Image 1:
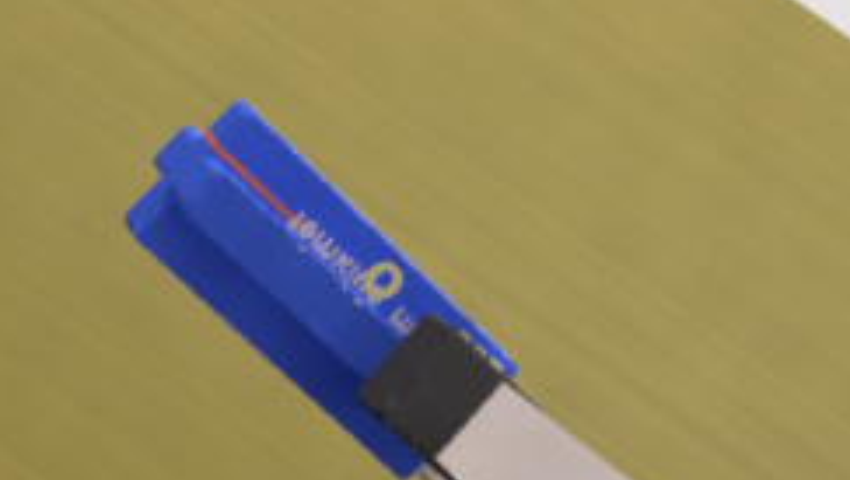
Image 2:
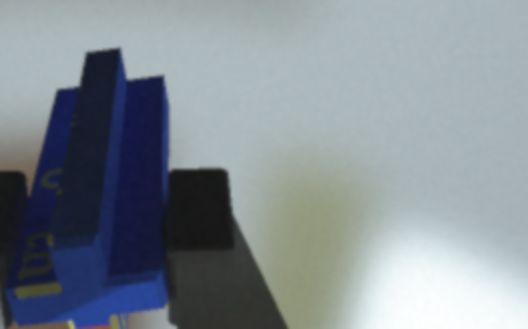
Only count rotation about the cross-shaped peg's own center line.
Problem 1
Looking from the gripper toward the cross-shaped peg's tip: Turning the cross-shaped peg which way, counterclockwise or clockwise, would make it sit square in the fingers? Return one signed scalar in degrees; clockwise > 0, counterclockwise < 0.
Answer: 8

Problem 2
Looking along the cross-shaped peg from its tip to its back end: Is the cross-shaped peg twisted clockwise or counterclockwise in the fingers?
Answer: Clockwise

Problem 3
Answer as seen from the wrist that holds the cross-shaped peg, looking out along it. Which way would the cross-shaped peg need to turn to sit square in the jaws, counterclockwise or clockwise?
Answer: Clockwise
